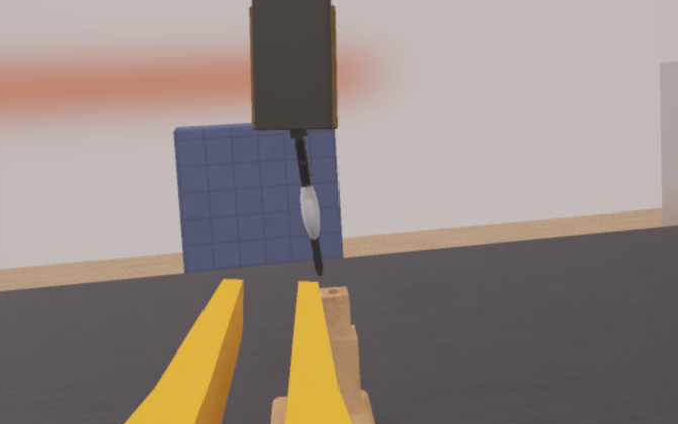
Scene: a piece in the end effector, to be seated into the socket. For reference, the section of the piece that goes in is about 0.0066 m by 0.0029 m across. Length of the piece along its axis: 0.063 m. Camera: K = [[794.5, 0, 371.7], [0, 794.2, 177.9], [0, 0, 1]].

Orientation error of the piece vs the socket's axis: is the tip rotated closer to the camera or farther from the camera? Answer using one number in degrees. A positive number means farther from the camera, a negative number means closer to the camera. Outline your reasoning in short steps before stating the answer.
If it were straight, the piece would be seen about 78° from end-on
It's seen about 68° from end-on
Its rear end leans 78 - 68 = 10° closer to the camera, so its tip points farther from the camera
So: 10
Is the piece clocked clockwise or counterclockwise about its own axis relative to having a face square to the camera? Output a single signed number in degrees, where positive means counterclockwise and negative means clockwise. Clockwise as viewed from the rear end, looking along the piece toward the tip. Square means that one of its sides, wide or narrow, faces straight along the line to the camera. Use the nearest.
0
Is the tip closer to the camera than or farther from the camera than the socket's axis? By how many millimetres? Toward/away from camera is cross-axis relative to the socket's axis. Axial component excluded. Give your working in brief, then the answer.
Tip at (320, 274), socket at (333, 291)
Gap along the axis ≈ 6.9 mm
Pushed straight in, it lands at (321, 294)
Its miss has a component of 1.8 px closer to the camera
Scale that way ≈ 0.71 px/mm
Offset = 1.8 / 0.71 = 2.5 mm
So: closer, 2.5 mm
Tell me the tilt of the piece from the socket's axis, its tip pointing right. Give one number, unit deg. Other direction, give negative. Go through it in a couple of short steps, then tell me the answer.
Tip at (320, 274)
30 mm back along its center line: (307, 189)
If it were straight, that would be at (315, 185)
The difference has a component of 7.7 px left
At about 3.04 px/mm, that's 7.7 / 3.04 = 2.5 mm
Its rear end leans asin(2.5 / 30) = 5° that way, so its tip points right
So: 5
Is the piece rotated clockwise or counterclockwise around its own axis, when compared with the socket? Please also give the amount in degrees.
0 degrees
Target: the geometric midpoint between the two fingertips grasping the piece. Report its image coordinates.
(297, 129)
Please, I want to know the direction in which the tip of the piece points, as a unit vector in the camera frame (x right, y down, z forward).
[0.12, 0.95, 0.27]
